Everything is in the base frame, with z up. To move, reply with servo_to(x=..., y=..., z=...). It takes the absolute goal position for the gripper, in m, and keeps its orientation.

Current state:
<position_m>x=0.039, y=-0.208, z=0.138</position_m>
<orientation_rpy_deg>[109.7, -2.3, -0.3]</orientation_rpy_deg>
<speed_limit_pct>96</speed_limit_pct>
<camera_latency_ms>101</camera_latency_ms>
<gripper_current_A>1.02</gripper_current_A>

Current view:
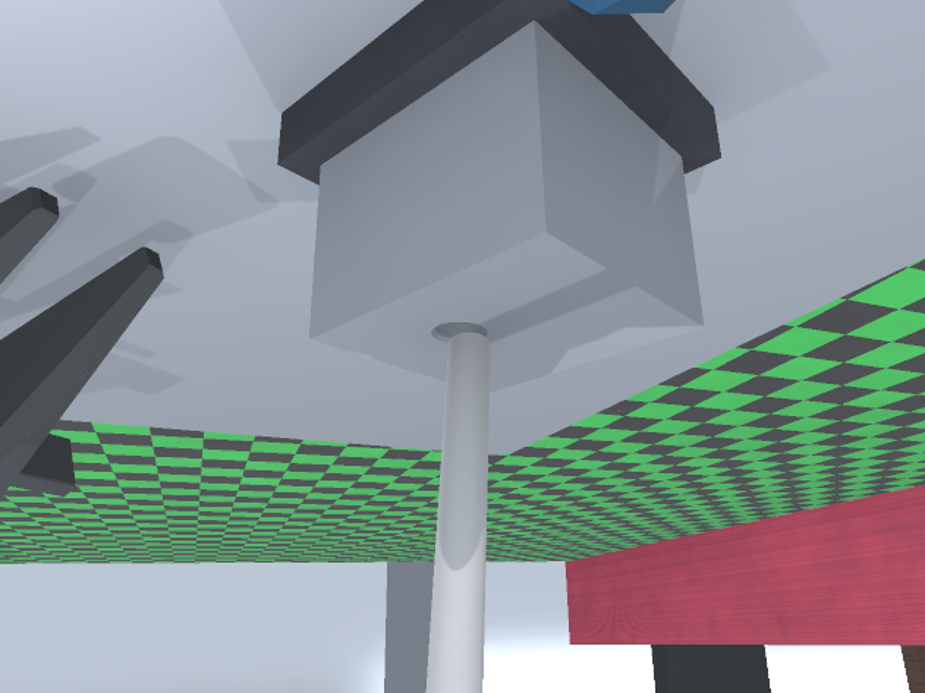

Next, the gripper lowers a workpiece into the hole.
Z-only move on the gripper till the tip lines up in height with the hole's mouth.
servo_to(x=0.039, y=-0.208, z=0.137)
